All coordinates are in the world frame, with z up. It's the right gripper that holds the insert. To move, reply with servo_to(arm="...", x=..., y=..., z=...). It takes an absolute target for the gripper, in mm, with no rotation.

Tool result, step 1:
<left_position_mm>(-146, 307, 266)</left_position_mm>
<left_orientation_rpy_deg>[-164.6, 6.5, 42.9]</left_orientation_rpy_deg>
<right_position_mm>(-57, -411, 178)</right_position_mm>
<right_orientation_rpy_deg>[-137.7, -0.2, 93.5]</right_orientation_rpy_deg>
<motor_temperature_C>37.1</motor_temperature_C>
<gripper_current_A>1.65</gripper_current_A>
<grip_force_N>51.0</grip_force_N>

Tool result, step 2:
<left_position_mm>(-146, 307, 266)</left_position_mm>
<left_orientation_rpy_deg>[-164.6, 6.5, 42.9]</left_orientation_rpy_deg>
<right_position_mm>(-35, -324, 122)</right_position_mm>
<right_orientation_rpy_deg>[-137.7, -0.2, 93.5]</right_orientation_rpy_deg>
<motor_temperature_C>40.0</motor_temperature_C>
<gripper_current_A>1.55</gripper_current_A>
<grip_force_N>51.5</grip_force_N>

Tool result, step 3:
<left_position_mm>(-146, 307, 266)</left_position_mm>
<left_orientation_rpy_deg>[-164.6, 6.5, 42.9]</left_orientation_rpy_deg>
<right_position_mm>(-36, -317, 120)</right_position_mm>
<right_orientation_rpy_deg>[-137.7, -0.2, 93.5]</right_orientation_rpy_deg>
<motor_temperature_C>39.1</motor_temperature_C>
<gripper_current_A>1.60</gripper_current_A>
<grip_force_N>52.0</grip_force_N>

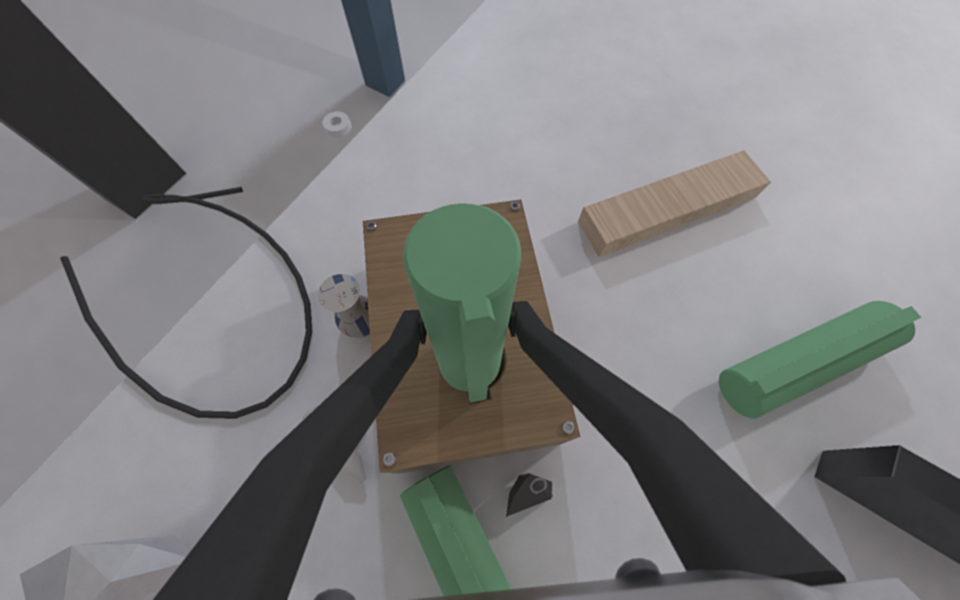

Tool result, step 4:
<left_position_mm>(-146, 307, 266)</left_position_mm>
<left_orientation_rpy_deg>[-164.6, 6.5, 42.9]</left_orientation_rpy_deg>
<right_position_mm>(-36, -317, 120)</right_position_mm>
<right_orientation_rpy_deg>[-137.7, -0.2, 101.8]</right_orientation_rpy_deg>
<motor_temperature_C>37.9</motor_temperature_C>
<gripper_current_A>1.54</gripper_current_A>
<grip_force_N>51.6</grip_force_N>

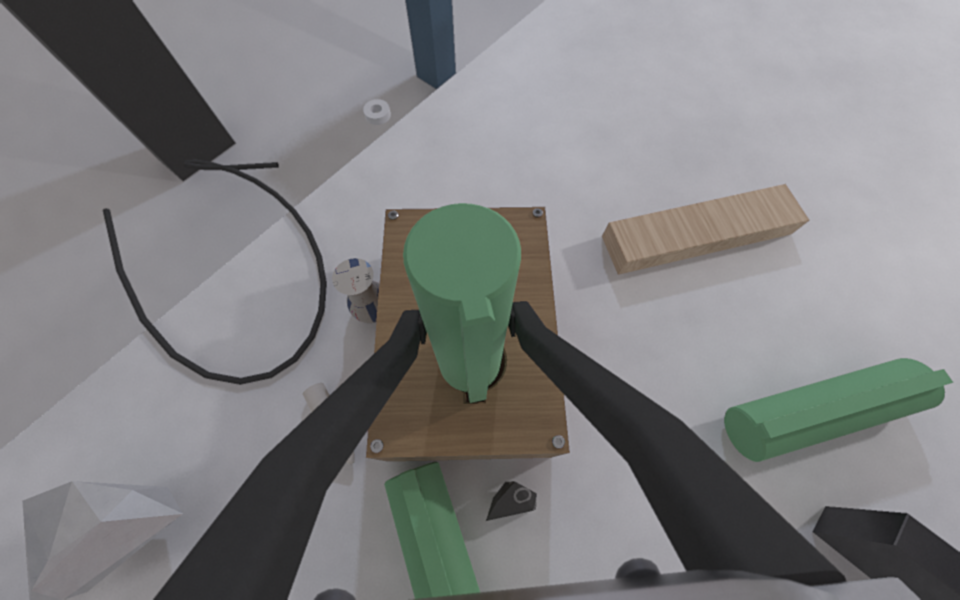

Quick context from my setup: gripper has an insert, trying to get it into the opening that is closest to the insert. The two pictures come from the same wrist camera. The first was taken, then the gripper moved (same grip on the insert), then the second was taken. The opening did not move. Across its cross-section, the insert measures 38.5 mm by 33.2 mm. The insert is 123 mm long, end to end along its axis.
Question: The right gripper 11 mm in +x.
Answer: servo_to(arm="right", x=-25, y=-317, z=120)
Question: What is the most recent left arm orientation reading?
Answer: [-164.6, 6.5, 42.9]
